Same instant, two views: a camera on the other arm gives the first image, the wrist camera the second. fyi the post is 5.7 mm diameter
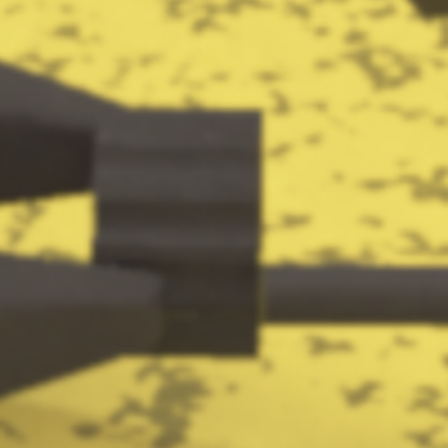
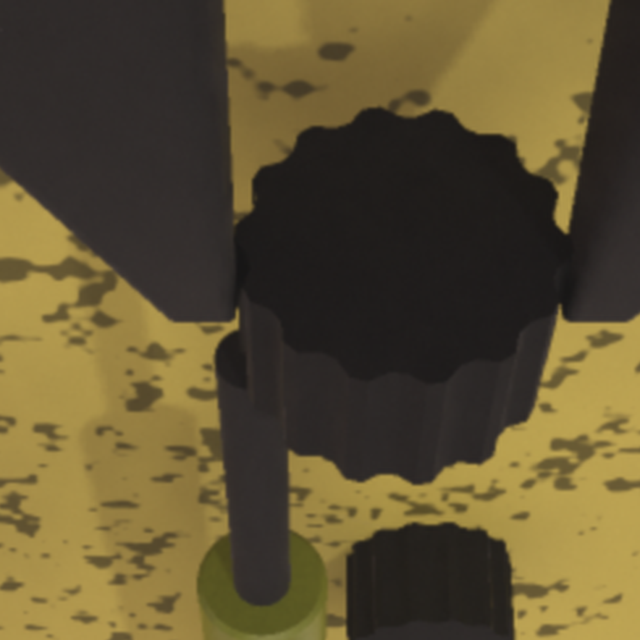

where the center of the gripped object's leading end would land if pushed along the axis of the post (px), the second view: [392, 352]
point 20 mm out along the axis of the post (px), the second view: [242, 200]
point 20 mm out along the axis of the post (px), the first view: [32, 290]
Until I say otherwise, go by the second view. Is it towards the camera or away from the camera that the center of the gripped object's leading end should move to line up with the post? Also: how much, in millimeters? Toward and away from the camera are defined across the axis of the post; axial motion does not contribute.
1 mm towards
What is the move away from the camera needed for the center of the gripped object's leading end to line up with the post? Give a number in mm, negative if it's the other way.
-1
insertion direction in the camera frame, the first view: [1.00, 0.02, 0.07]
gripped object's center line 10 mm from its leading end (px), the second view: [399, 277]
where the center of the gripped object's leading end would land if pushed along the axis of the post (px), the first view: [263, 233]
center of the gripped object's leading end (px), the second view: [392, 351]
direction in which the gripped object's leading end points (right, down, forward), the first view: [1.00, 0.02, 0.07]
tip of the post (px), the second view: [250, 357]
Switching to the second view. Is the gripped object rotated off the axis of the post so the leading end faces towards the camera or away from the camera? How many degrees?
0°
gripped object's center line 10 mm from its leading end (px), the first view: [154, 232]
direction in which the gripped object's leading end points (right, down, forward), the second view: [0.00, 0.44, 0.90]
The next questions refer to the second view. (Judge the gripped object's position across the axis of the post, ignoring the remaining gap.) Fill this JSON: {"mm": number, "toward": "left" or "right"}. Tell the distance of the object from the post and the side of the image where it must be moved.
{"mm": 11, "toward": "left"}
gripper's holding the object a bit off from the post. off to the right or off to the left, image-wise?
to the right
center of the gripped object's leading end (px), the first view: [262, 233]
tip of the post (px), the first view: [261, 293]
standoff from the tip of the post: 0 mm
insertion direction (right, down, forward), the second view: [0.00, 0.44, 0.90]
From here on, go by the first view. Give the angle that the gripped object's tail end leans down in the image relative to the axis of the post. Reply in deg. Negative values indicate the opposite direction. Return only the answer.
0
